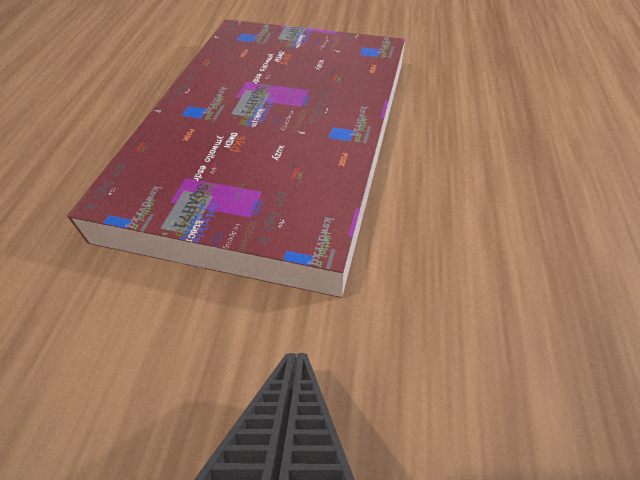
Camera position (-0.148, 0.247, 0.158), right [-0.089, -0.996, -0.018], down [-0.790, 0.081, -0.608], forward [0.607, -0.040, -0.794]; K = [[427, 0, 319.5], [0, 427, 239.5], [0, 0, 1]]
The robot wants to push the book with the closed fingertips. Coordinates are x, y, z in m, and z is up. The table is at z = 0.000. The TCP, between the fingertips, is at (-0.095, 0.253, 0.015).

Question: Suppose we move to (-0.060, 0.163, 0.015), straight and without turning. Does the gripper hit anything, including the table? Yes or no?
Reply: No

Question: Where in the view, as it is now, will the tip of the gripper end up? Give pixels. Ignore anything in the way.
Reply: (516, 266)
